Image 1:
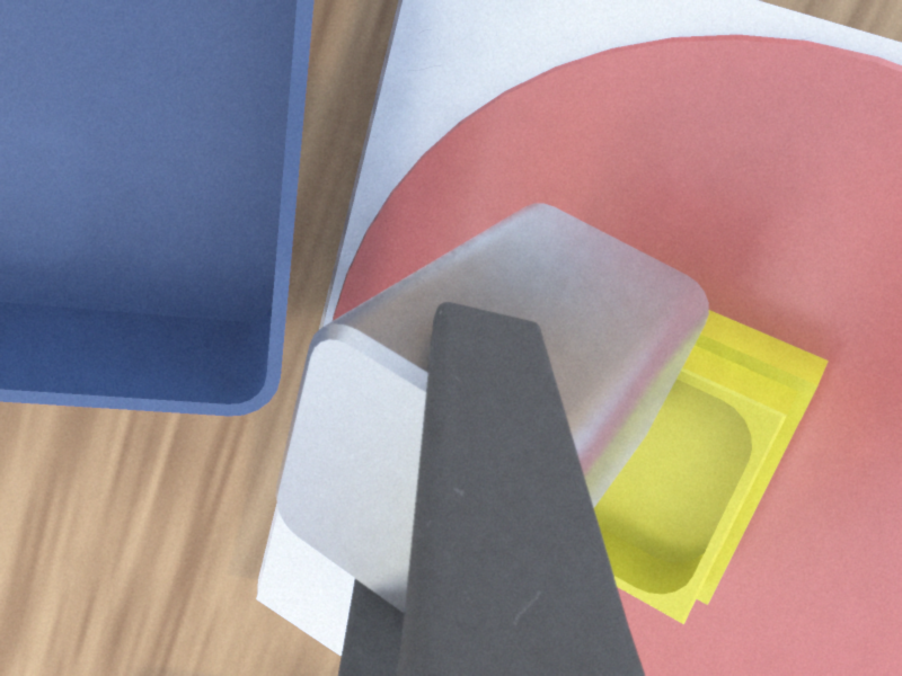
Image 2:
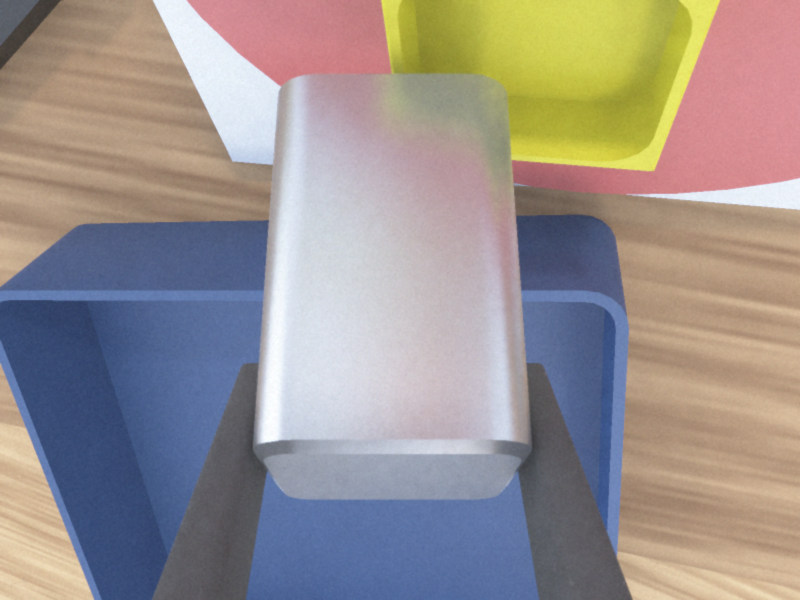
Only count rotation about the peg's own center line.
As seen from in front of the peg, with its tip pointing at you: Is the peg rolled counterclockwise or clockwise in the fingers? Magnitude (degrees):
0°
